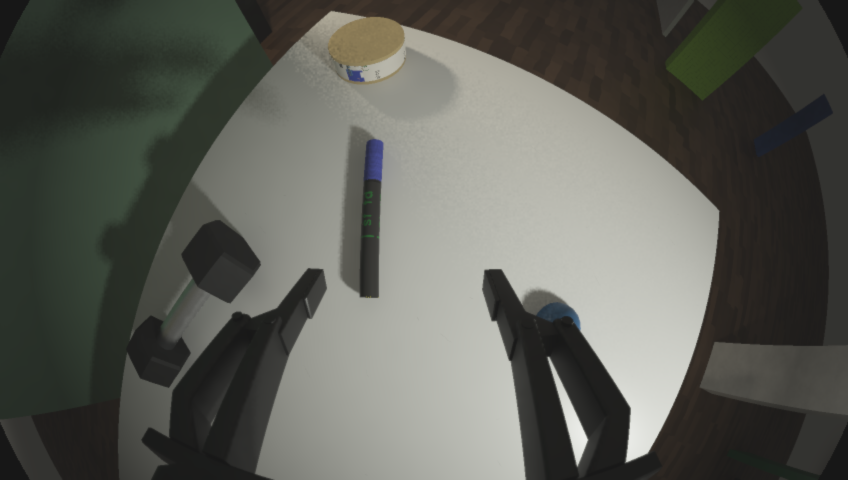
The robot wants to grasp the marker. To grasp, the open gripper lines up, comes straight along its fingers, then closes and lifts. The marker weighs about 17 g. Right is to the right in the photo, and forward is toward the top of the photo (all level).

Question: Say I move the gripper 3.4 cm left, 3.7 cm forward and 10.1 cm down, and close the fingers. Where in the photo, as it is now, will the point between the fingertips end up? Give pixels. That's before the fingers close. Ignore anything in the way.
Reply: (371, 242)

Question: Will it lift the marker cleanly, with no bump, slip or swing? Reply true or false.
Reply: true

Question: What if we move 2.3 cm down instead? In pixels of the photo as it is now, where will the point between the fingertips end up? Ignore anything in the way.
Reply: (405, 282)

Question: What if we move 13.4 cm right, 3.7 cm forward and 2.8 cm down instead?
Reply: (609, 220)

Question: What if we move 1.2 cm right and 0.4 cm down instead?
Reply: (428, 280)

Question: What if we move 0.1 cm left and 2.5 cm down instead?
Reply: (404, 282)
